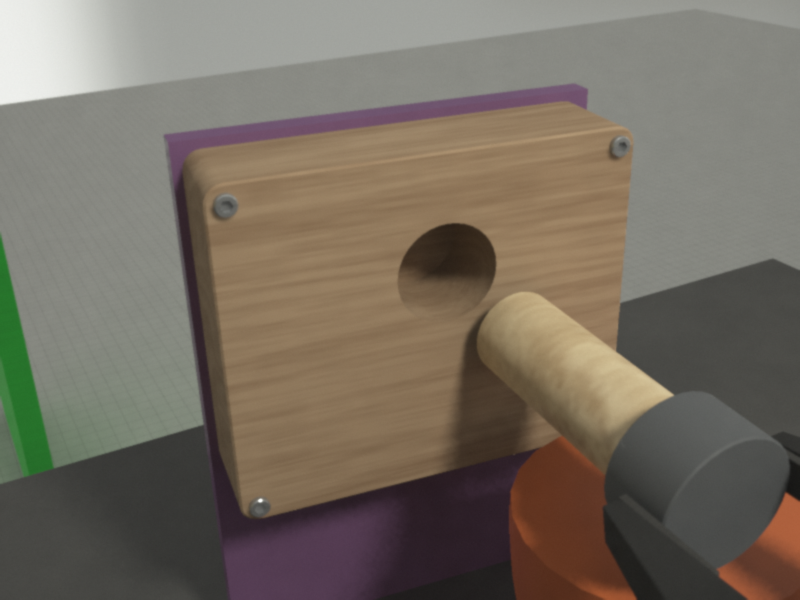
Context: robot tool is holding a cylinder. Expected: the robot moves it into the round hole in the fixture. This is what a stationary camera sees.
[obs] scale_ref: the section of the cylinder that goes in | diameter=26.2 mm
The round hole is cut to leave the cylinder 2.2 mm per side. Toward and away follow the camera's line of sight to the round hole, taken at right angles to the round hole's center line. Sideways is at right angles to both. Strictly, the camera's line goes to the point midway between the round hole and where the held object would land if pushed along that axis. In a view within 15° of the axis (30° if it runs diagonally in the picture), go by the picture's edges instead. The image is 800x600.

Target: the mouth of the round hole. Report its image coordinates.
(447, 273)

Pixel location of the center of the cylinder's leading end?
(515, 332)

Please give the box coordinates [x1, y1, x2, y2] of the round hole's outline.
[397, 223, 496, 322]

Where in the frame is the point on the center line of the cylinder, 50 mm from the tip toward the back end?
(620, 419)

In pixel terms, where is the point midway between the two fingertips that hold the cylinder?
(693, 482)

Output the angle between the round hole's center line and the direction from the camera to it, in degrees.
33 deg

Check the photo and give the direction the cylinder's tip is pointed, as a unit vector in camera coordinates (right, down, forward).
[-0.44, -0.42, 0.79]

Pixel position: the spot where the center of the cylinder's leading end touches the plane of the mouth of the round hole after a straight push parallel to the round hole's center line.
(507, 324)

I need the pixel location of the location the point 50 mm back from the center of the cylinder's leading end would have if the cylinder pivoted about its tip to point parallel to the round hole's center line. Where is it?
(605, 418)

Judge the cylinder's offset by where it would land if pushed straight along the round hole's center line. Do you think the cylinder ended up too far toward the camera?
No

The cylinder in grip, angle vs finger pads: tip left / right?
left

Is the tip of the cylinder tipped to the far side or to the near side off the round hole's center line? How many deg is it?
near side, 5 deg

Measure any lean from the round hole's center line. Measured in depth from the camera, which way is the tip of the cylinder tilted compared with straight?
Toward the camera
